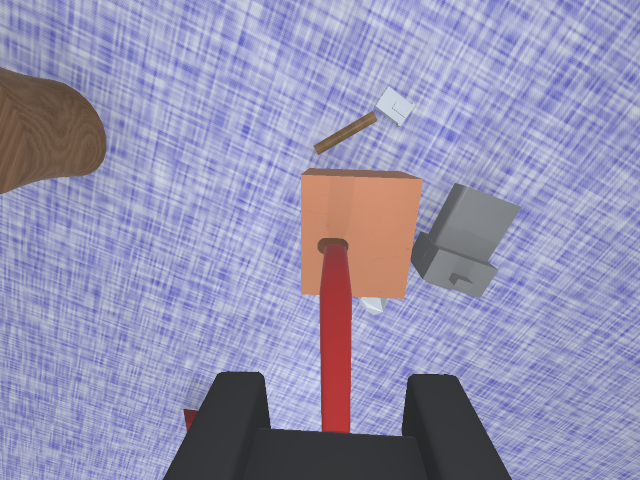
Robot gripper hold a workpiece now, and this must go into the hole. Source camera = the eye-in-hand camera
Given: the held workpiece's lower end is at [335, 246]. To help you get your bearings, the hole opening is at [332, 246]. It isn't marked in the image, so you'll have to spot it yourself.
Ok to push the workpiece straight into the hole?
Yes. It's lined up and straight, so push it straight in.

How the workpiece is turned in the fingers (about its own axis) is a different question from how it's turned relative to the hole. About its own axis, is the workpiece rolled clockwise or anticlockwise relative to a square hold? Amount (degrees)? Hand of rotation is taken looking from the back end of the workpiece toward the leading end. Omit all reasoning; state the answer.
3° clockwise
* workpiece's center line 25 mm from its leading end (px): [335, 266]
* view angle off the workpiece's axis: 22°
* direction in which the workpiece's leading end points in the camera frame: [0.03, -0.34, 0.94]
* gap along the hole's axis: 3 mm
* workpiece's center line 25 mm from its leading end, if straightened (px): [335, 266]
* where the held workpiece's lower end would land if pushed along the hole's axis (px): [335, 245]
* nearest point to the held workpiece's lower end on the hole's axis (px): [332, 248]
